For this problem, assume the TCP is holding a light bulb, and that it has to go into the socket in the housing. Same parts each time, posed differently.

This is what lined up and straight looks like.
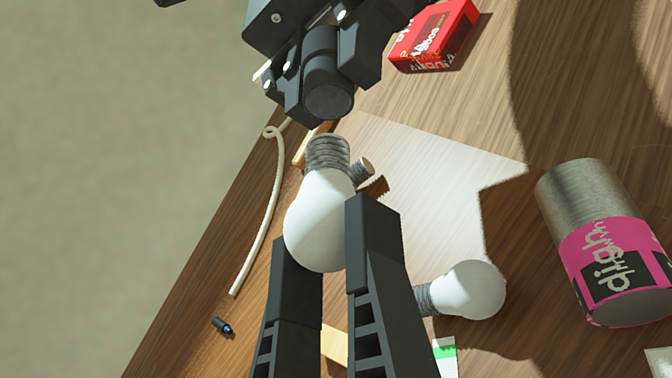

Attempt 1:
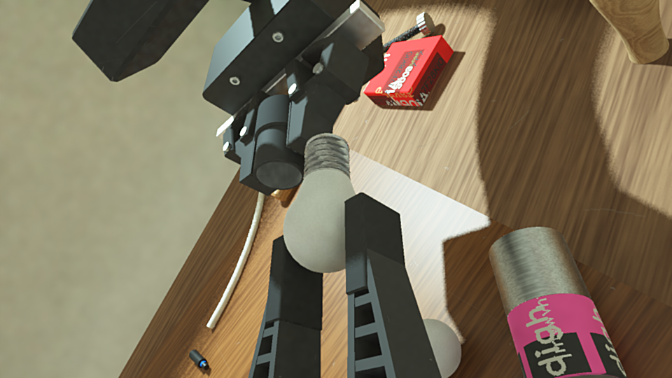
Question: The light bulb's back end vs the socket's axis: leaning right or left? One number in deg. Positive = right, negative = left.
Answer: 0
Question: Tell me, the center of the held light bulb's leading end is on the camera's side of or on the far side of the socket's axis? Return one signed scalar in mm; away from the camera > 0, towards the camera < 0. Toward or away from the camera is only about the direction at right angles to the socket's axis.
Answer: -20.2

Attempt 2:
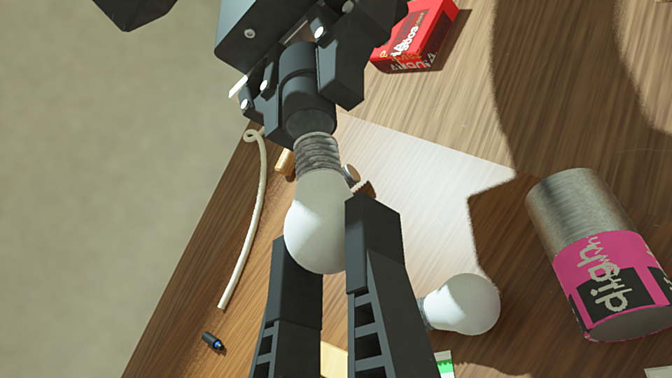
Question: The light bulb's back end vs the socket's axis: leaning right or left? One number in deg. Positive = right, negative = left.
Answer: 4
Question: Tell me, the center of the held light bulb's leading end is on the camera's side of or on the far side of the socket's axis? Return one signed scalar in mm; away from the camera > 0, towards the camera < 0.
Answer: -1.5

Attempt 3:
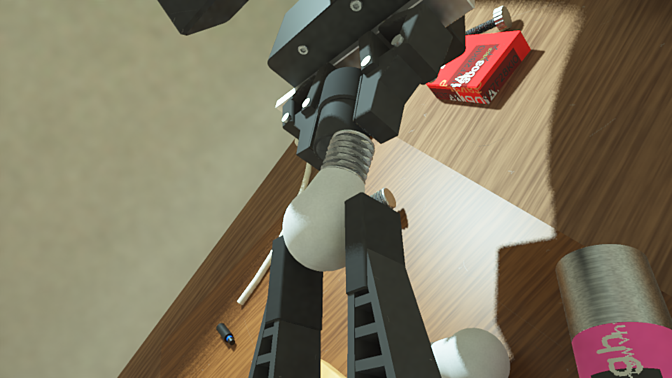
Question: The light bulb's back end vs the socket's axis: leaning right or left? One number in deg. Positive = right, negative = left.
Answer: -7
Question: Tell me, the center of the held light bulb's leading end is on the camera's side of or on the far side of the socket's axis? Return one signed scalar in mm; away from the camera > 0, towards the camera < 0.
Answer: -8.0

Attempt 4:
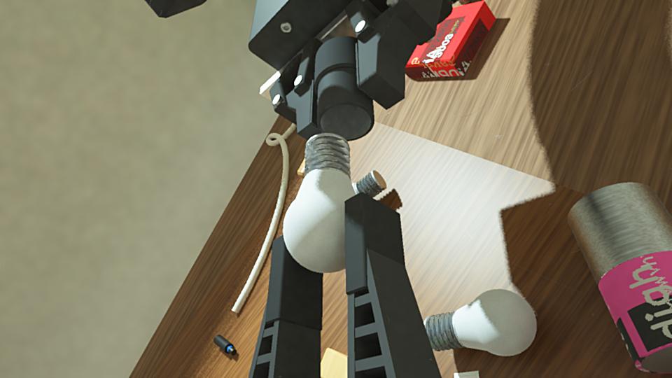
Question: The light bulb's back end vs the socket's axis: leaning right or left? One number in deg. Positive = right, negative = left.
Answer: 0
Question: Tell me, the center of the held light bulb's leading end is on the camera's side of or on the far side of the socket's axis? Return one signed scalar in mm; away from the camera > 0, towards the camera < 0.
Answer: 6.9
